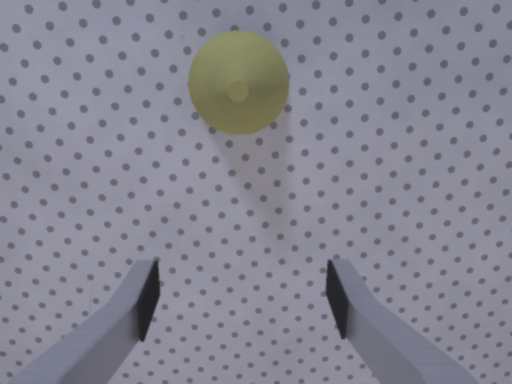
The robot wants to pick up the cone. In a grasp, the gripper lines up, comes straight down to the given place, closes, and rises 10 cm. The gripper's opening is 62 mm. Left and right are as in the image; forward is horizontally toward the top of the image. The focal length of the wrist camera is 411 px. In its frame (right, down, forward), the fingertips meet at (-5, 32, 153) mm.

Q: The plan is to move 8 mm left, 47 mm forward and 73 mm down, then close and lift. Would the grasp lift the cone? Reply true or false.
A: false

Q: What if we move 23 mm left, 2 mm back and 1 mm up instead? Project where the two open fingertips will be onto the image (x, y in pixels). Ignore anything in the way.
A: (97, 283) and (265, 282)
